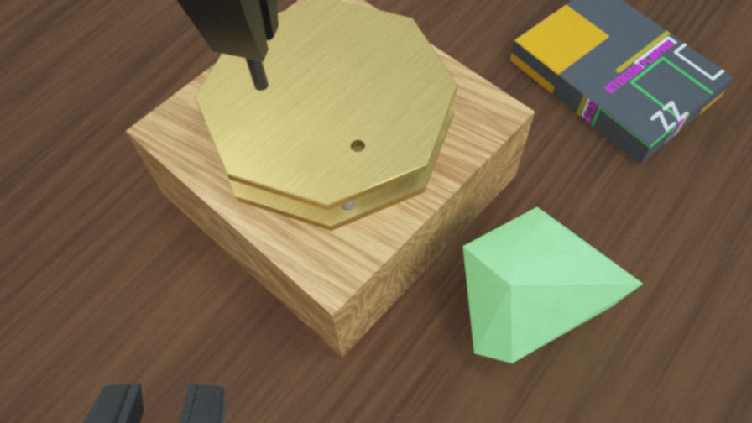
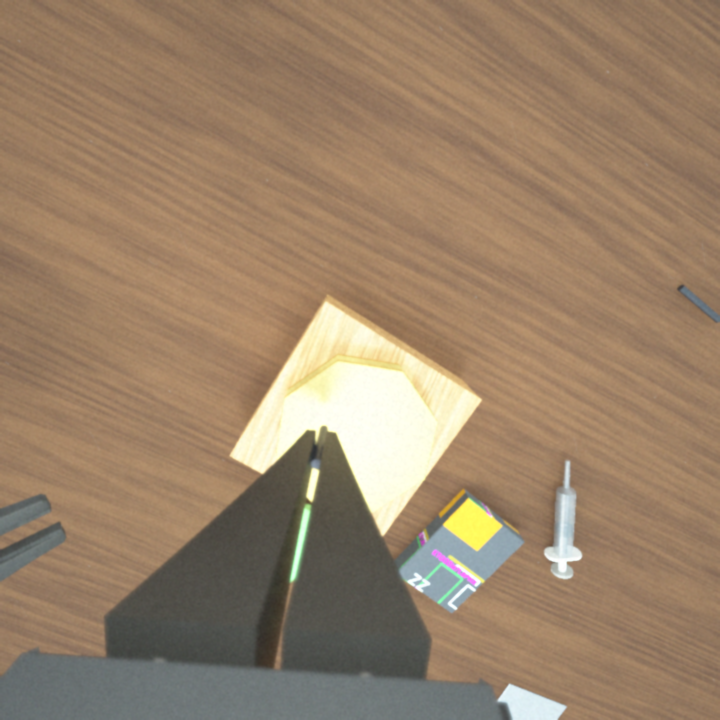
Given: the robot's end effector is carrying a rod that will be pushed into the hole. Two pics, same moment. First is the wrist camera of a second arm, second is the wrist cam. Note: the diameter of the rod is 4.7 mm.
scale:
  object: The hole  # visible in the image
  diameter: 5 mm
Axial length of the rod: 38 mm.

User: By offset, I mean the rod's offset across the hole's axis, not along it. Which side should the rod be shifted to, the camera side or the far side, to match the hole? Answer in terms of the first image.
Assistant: The camera side, 14.9 mm.
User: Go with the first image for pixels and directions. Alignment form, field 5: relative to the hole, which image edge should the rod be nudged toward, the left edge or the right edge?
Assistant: Right edge
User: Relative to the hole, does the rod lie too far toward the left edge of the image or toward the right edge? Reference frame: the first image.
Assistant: It lies too far toward the left edge.
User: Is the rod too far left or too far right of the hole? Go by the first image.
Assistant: left
